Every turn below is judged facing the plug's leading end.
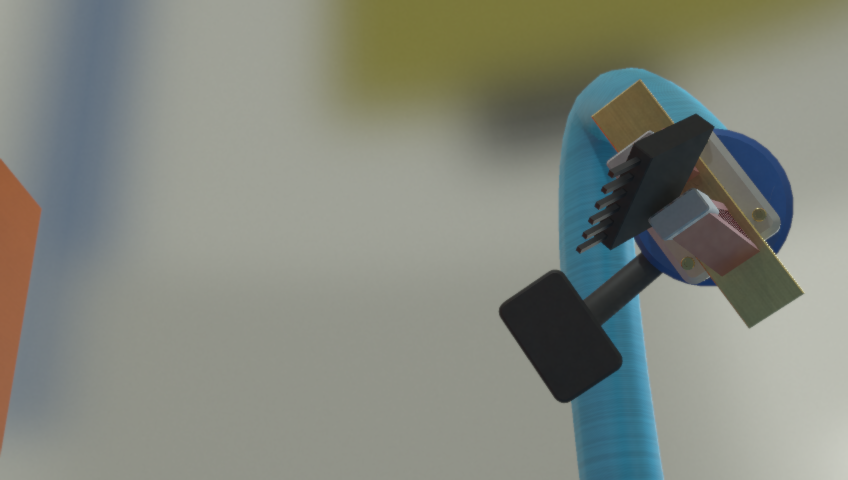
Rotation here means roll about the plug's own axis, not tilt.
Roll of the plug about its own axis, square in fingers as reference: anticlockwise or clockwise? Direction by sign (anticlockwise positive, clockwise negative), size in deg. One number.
18.9
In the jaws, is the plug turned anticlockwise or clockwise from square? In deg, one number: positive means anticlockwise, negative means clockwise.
18.9
